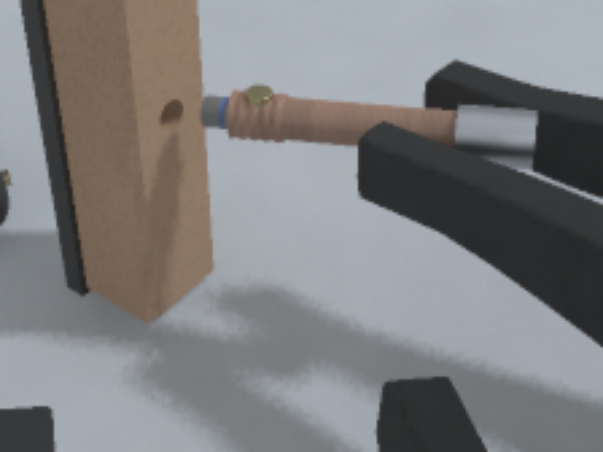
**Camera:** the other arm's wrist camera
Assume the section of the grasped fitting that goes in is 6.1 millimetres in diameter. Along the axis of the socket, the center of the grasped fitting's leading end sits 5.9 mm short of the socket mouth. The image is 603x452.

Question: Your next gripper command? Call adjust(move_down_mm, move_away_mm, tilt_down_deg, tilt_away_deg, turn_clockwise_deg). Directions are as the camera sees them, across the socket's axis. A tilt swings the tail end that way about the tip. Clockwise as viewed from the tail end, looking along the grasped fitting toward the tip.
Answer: adjust(3.5, -1.1, 18, -18, 0)
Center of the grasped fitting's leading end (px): x=204, y=111
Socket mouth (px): x=171, y=116
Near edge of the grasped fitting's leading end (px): x=201, y=107
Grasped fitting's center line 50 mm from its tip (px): x=475, y=135
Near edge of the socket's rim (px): x=161, y=112
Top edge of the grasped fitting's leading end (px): x=206, y=95
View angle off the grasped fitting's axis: 75.5 degrees
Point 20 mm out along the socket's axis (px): x=253, y=152
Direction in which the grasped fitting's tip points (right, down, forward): [-0.94, -0.09, 0.32]
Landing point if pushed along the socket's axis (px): x=181, y=101
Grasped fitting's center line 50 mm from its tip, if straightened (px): x=437, y=210
